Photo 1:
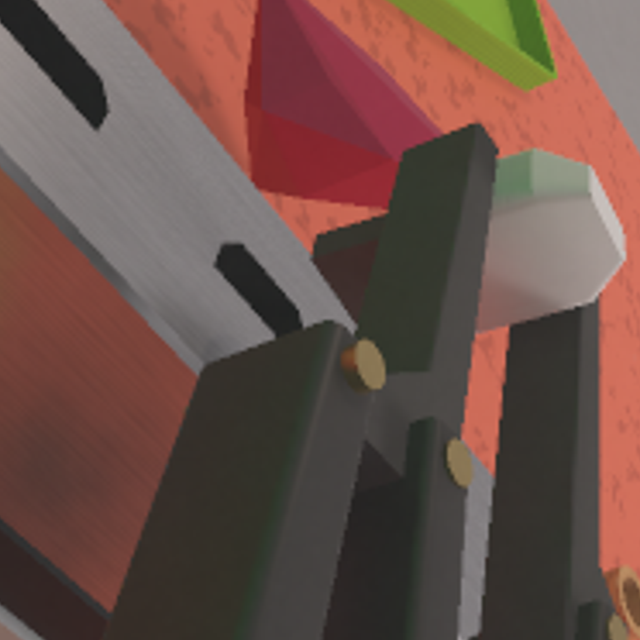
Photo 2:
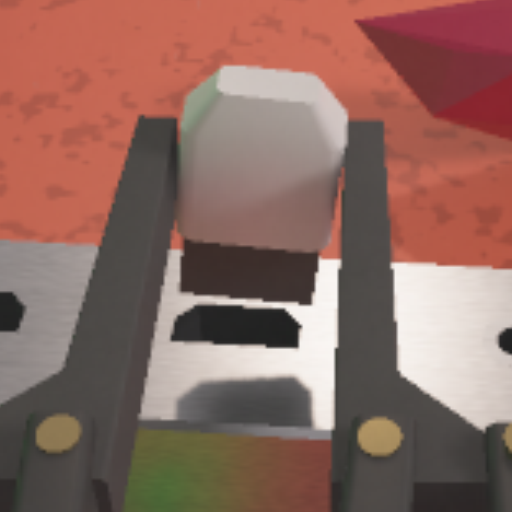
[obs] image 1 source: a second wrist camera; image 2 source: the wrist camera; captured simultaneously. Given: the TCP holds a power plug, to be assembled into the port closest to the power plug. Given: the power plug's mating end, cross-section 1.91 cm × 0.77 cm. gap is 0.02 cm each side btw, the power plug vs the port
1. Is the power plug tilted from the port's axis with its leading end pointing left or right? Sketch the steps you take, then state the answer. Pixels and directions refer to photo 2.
Leading end at (248, 281)
30 mm back along its center line: (265, 123)
If it were straight, that would be at (239, 120)
The difference has a component of 25.9 px right
At about 7.62 px/mm, that's 25.9 / 7.62 = 3.4 mm
Its back end leans asin(3.4 / 30) = 7° that way, so its leading end points left
=> Left
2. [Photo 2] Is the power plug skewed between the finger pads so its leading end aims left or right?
Left
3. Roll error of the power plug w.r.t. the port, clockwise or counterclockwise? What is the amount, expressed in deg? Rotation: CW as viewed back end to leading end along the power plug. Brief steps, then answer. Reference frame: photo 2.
Across its leading end, its midline runs from (182, 274) to (313, 287)
Matched to the port, that would run from (182, 272) to (313, 290)
So it's rolled about 3° counterclockwise
=> Counterclockwise, 3 deg
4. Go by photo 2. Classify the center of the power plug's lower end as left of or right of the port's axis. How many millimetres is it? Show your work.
Leading end at (248, 281), port at (237, 325)
Gap along the axis ≈ 12.2 mm
Pushed straight in, it lands at (251, 338)
Its miss has a component of 12.9 px right
Scale that way ≈ 6.63 px/mm
Offset = 12.9 / 6.63 = 1.9 mm
=> Right, 1.9 mm
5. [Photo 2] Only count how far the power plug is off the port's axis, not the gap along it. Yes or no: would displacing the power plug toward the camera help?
No
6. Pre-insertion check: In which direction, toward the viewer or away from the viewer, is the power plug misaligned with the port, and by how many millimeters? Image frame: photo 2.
Toward the viewer, 2.8 mm
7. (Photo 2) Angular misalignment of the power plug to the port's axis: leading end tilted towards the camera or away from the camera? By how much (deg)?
Away, 1 deg
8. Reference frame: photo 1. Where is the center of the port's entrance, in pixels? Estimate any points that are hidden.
(264, 295)
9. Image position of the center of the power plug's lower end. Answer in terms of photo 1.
(348, 289)
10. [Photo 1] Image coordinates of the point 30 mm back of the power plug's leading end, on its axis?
(559, 227)
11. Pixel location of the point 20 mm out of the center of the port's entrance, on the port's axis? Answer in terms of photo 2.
(231, 229)
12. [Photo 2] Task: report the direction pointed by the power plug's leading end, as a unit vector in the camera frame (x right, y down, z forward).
[-0.15, 0.79, 0.60]
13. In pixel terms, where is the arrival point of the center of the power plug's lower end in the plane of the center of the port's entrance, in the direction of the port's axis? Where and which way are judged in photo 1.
(271, 320)
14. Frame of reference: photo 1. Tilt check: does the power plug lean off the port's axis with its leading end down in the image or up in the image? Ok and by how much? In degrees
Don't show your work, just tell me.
Up, 5 deg
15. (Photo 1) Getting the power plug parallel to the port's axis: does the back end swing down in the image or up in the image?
Up
